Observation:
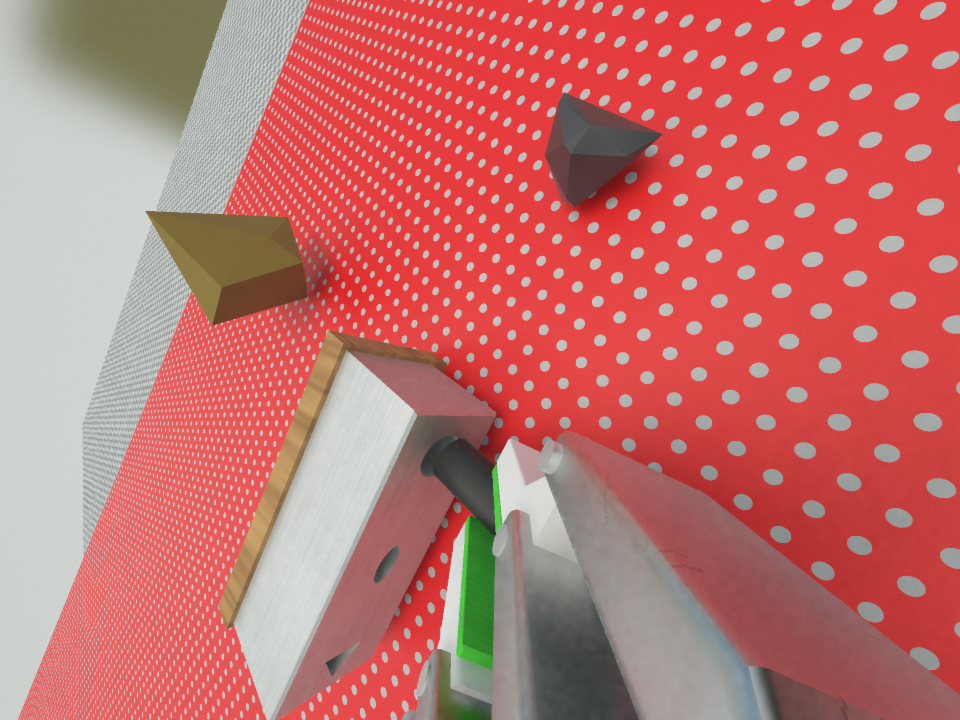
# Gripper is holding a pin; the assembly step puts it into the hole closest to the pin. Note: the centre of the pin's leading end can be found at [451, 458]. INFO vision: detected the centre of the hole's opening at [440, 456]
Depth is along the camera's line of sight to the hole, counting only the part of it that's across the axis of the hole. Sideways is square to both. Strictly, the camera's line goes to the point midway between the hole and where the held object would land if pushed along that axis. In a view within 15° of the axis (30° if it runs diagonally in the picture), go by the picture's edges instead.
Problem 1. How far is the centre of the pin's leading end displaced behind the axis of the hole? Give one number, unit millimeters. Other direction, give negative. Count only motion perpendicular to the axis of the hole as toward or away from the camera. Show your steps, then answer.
Leading end at [451, 458], hole at [440, 456]
Gap along the axis ≈ 1.4 mm
Pushed straight in, it lands at [448, 455]
Its miss has a component of 5.2 px away from the viewer
Scale that way ≈ 1.76 px/mm
Offset = 5.2 / 1.76 = 3.0 mm
So: 3.0

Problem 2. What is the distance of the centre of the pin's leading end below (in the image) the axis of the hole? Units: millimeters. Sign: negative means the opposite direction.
-1.6

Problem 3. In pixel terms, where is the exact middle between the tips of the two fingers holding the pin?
[519, 509]

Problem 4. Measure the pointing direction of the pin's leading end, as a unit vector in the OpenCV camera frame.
[-0.69, -0.45, 0.57]

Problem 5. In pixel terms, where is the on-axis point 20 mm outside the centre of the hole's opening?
[490, 504]

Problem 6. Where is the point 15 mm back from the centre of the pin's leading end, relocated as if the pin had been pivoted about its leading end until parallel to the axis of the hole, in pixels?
[488, 492]
